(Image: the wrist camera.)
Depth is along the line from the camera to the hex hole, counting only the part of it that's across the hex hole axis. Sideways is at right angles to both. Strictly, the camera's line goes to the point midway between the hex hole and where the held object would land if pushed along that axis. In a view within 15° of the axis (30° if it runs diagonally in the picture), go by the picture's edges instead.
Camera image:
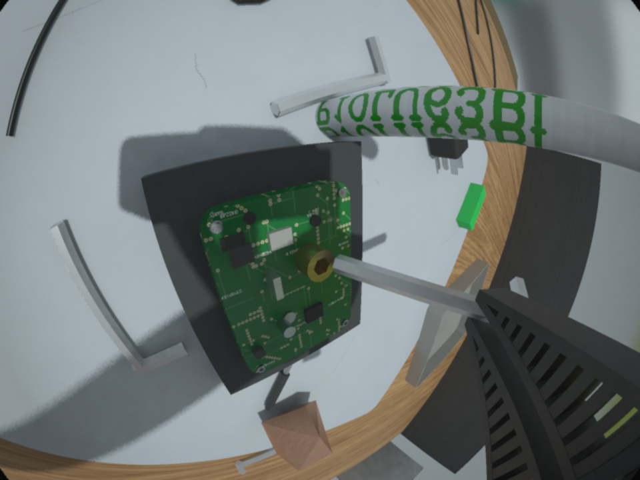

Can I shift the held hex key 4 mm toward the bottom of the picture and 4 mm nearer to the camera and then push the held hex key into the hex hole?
No. Tilt the held hex key's back end 11° toward the bottom of the picture and 17° nearer to the camera, pivoting on its leading end. Twist it 3° anticlockwise, as seen from its back end. Then make that move, and guide it straight in.
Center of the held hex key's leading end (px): [336, 263]
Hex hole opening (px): [321, 266]
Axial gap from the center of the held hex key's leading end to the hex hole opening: 2 mm
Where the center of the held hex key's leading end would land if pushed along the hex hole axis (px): [333, 261]
